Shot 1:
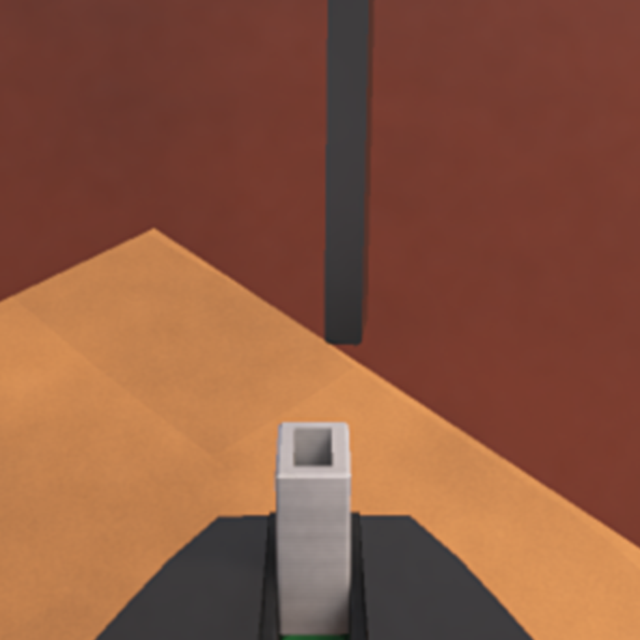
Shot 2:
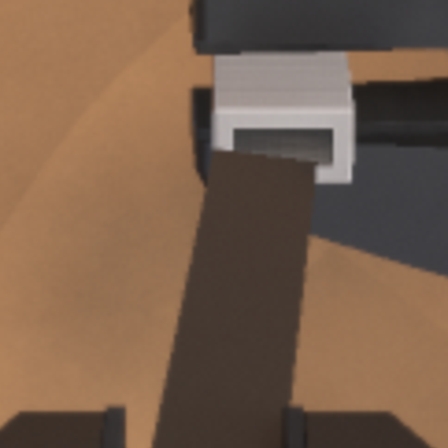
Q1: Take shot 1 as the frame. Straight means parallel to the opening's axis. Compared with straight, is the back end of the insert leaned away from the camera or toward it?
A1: Away from the camera

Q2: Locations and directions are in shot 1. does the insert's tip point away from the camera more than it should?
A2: no

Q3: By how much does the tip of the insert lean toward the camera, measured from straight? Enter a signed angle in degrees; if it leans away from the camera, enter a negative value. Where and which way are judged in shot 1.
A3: 5.0°

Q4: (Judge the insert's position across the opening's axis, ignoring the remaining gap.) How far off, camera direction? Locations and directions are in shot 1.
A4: 1.9 mm too far from the camera.

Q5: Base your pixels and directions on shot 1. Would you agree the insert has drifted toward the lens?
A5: No

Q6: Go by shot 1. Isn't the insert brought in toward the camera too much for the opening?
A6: No

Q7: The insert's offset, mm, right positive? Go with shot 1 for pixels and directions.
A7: 3.3 mm

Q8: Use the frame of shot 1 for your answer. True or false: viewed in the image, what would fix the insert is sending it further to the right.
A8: False
